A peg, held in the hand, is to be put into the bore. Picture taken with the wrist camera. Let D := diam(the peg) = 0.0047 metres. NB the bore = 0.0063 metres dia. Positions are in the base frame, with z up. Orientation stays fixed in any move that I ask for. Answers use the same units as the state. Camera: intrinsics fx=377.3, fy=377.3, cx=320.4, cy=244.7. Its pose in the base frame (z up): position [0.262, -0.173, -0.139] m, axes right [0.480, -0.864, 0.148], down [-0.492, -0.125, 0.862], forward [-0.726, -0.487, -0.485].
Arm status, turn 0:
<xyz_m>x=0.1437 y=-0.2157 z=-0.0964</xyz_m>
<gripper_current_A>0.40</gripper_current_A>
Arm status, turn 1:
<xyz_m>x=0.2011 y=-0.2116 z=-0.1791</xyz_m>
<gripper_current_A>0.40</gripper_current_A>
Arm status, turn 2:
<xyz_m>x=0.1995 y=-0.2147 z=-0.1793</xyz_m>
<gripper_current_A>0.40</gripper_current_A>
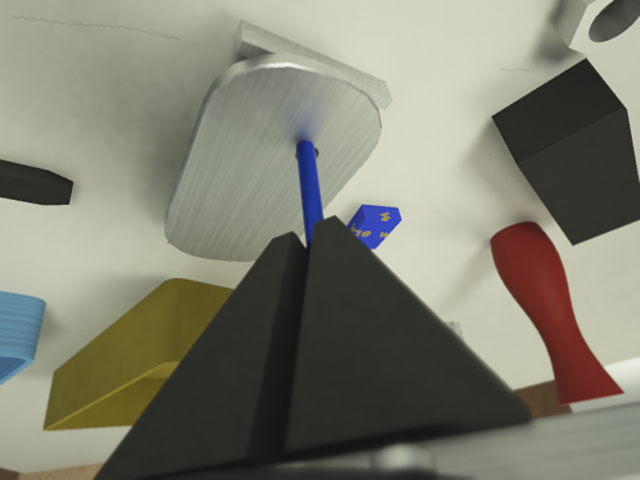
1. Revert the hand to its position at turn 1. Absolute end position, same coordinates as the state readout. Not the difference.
x=0.2011 y=-0.2116 z=-0.1791
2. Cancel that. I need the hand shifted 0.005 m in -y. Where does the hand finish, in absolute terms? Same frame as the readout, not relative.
x=0.1995 y=-0.2197 z=-0.1793
